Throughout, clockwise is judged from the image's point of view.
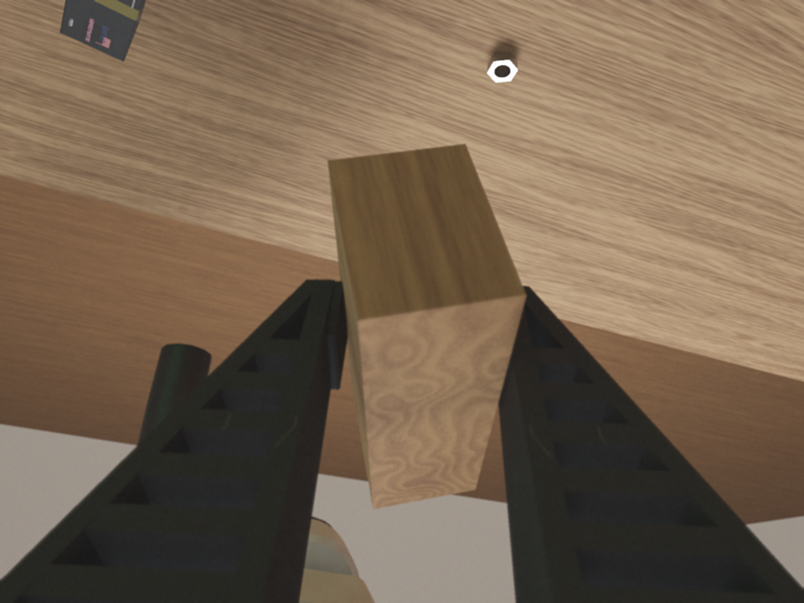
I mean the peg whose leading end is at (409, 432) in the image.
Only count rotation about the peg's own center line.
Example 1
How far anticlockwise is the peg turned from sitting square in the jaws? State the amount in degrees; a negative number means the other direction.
13.3
